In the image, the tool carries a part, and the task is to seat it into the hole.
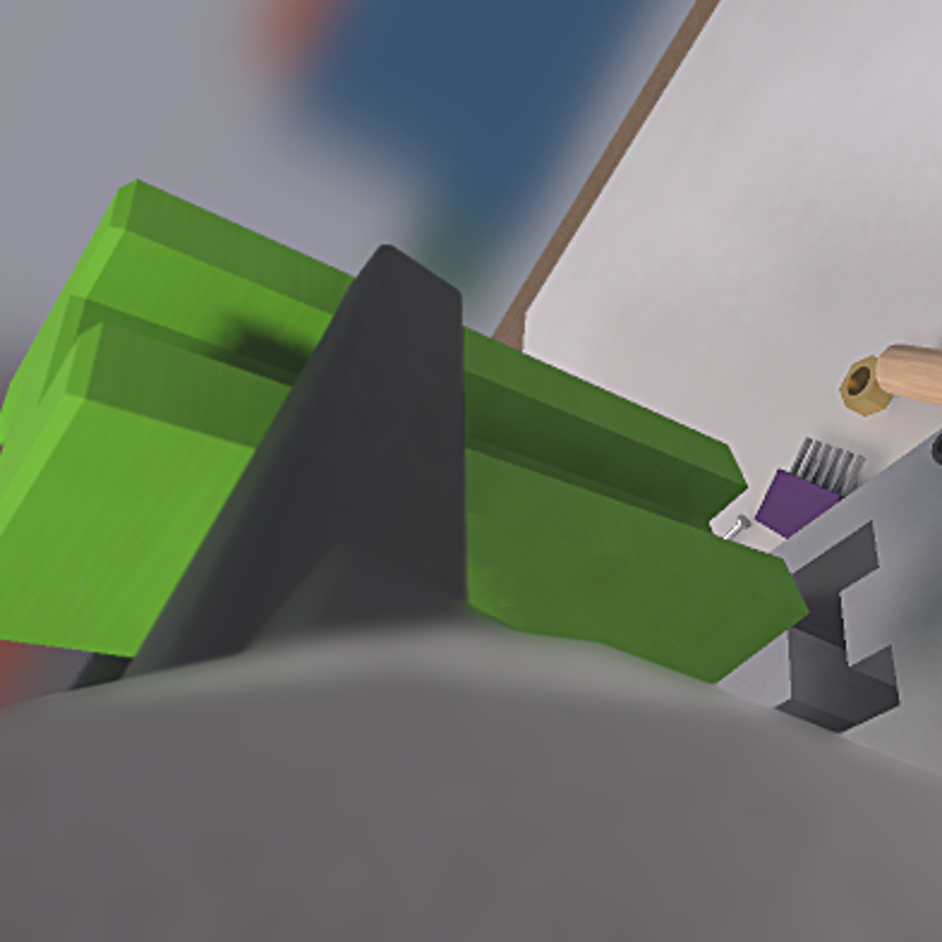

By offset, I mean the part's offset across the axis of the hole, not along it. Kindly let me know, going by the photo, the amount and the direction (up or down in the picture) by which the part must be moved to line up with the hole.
Down, 1.8 mm

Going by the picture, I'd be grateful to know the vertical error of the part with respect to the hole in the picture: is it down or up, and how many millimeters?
Up, 1.8 mm

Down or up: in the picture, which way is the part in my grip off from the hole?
up

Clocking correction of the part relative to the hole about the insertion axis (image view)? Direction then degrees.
CW 12.2 deg

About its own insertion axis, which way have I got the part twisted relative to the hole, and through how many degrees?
Counterclockwise, through 12.2 degrees.

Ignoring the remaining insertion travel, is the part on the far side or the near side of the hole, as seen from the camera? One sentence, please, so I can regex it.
It is on the far side.

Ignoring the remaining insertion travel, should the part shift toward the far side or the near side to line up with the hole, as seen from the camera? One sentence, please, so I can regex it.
It should shift toward the near side.

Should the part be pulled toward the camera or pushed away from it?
pulled

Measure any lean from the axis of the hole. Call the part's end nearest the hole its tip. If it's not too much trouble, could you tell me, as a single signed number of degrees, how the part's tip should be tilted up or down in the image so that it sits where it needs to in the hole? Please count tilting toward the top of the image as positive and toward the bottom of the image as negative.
-4.8°

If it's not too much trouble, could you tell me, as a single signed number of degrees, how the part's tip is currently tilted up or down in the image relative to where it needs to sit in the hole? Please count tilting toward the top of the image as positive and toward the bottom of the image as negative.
+4.8°

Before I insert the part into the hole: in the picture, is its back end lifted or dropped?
Dropped

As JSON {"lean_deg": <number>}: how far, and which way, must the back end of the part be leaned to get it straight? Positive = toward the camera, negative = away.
{"lean_deg": -18.4}

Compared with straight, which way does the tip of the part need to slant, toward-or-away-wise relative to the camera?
Toward the camera

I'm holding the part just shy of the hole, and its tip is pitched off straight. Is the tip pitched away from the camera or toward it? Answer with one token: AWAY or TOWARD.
AWAY
